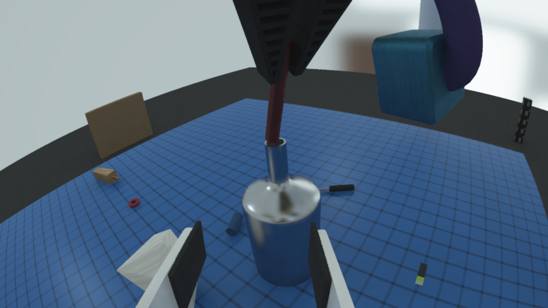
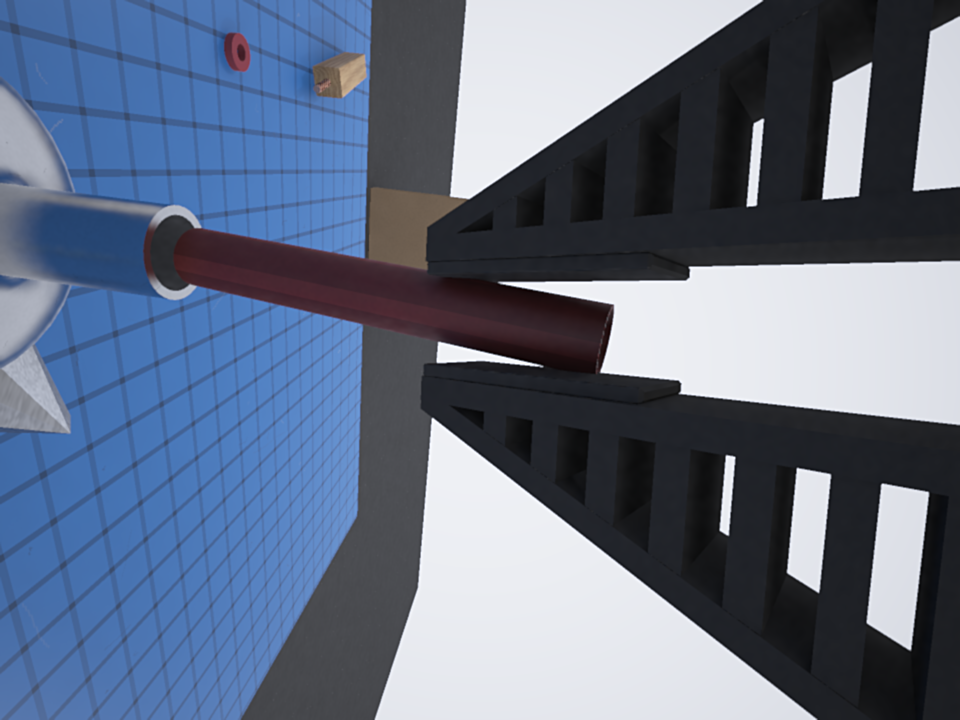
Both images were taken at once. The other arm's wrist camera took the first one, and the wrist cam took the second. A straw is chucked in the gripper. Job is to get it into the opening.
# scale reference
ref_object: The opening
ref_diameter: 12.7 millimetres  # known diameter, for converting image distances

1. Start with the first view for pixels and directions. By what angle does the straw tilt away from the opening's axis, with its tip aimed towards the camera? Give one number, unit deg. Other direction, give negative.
-10
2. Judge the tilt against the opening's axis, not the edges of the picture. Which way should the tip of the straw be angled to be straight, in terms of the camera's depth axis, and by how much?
Toward the camera, 10°
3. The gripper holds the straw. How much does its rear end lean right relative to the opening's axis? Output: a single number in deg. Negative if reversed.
10
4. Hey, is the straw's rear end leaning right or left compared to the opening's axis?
right
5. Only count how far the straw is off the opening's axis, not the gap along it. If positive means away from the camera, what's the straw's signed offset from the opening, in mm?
+3 mm
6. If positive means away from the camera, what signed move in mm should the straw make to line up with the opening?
-3 mm
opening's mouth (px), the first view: (275, 142)
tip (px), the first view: (272, 138)
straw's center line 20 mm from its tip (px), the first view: (274, 114)
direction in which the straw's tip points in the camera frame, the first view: [-0.10, 0.79, 0.60]
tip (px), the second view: (198, 257)
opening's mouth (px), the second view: (177, 253)
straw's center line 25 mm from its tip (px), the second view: (316, 281)
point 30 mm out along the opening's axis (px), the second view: (349, 276)
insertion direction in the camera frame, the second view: [-0.99, -0.15, 0.09]
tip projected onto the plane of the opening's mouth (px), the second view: (191, 256)
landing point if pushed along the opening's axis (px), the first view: (272, 140)
